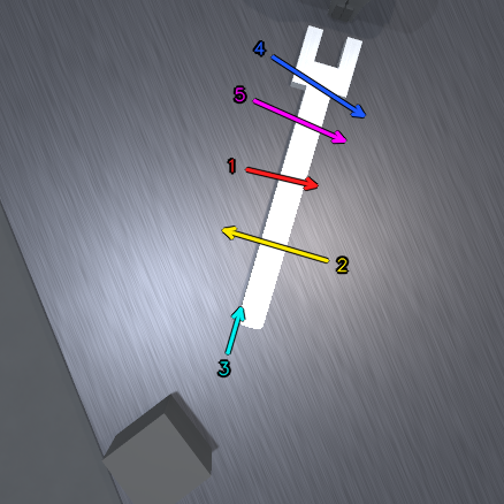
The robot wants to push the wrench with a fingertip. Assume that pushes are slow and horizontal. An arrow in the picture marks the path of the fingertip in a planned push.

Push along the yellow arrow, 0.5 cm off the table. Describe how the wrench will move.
It slides, and turns clockwise by about 25° (seen from above).
